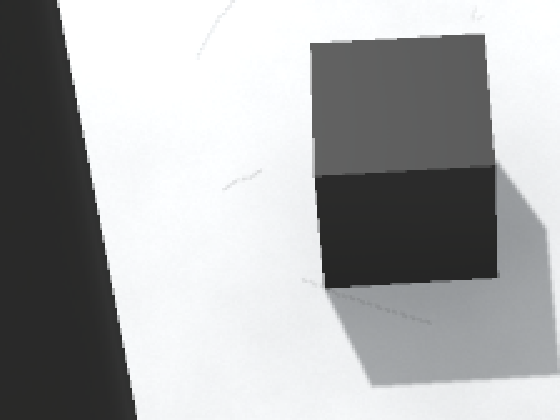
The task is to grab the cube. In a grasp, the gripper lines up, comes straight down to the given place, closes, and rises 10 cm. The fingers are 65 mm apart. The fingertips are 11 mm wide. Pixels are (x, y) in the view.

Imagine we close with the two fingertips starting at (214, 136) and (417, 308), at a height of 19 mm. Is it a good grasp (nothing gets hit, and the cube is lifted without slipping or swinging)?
No.
